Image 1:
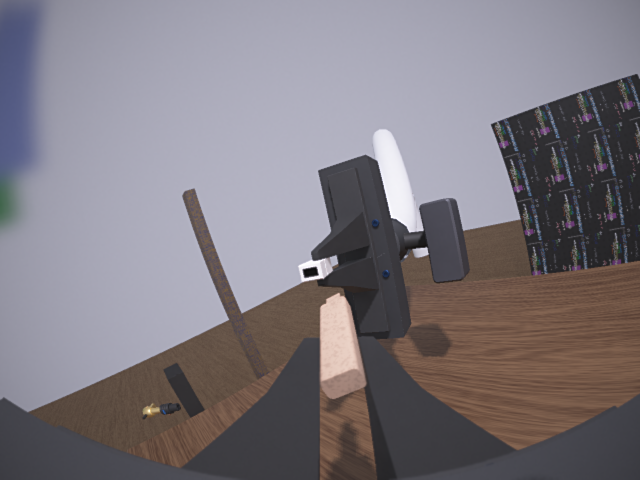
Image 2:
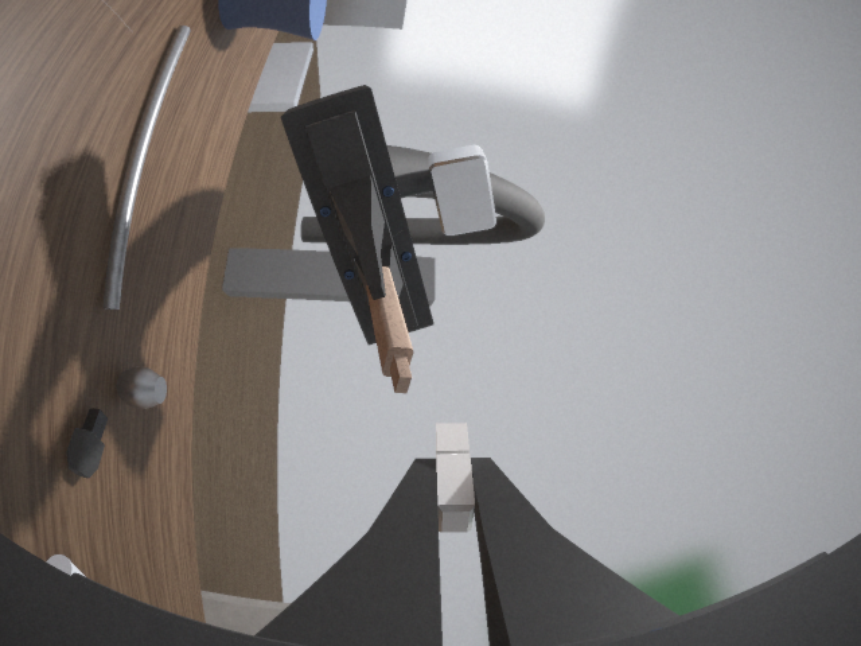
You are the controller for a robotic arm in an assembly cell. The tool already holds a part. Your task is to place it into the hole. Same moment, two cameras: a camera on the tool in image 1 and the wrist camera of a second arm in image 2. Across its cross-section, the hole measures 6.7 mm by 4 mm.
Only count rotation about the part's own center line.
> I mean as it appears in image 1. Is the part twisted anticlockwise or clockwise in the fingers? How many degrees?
28° anticlockwise
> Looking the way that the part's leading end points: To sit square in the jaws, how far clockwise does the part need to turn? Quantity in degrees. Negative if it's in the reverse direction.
28
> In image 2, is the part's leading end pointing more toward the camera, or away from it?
Toward
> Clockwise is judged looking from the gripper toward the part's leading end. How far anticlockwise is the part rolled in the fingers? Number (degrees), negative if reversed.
28
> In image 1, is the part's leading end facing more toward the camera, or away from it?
Away
